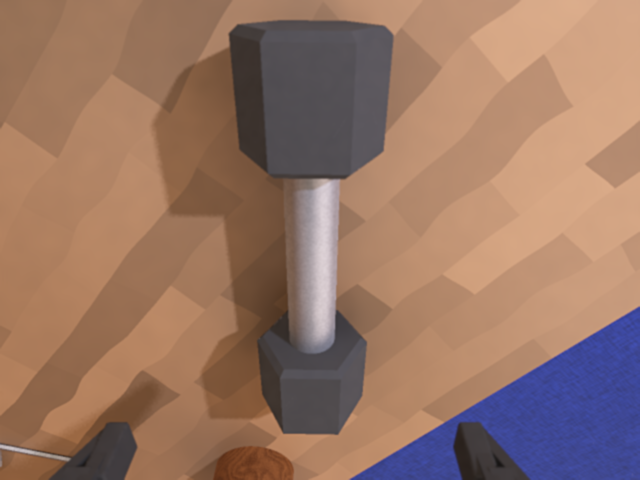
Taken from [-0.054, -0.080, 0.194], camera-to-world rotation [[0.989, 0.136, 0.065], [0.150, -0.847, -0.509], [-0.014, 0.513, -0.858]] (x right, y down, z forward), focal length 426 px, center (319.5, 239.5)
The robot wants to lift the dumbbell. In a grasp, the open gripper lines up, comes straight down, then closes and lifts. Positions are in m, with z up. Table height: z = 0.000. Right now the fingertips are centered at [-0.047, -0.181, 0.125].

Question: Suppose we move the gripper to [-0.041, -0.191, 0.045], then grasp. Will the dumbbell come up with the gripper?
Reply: No

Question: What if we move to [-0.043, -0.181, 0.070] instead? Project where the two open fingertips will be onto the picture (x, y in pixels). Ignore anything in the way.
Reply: [202, 303] and [428, 302]

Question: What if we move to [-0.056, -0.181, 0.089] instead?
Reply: [149, 337] and [401, 335]

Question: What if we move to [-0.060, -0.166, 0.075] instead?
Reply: [150, 271] and [395, 269]

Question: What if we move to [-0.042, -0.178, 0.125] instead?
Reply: [155, 430] and [479, 430]
